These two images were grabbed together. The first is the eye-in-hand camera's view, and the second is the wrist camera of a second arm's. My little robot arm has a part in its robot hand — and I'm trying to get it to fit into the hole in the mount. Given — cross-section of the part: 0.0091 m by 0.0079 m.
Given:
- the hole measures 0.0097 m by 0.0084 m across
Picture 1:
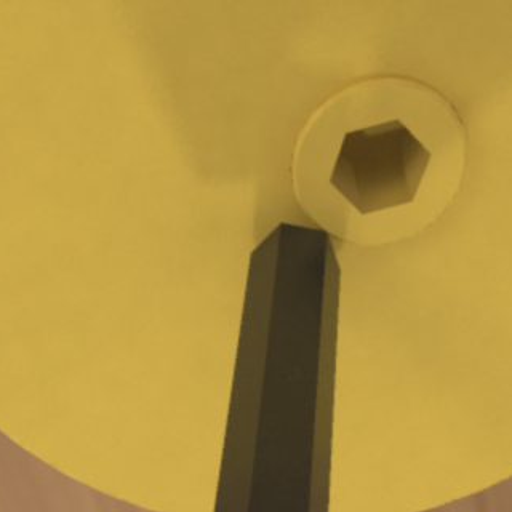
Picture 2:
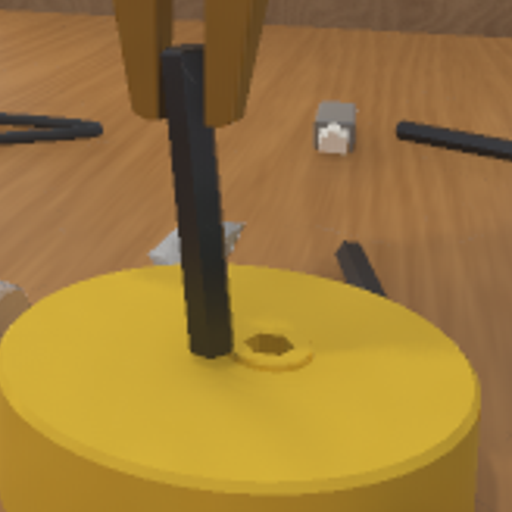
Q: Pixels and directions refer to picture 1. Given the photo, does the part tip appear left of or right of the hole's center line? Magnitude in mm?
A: Left, 9.3 mm
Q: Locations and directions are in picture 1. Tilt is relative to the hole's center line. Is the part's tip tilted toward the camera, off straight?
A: Yes.
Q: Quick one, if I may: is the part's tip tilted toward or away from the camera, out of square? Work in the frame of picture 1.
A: Toward
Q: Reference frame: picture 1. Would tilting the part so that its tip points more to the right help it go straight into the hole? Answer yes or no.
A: no
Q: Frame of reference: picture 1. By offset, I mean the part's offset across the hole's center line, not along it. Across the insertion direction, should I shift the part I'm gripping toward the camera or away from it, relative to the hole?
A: I should shift it toward the camera.
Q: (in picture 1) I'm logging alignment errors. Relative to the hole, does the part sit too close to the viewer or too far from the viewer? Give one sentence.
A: It sits too far from the viewer.
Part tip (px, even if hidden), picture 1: [295, 258]
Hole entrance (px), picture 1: [379, 168]
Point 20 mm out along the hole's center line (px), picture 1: [405, 274]
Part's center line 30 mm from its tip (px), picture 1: [277, 455]
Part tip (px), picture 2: [212, 349]
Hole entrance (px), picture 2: [269, 344]
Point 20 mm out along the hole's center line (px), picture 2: [273, 242]
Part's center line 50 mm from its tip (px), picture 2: [187, 85]
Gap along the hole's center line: 0.6 mm
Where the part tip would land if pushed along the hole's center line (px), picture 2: [212, 352]
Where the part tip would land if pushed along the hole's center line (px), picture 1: [295, 255]
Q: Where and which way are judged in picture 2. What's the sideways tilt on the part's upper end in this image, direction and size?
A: Left, 6.7°
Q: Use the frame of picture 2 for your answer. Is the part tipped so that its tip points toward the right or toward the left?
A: Its tip points toward the right.
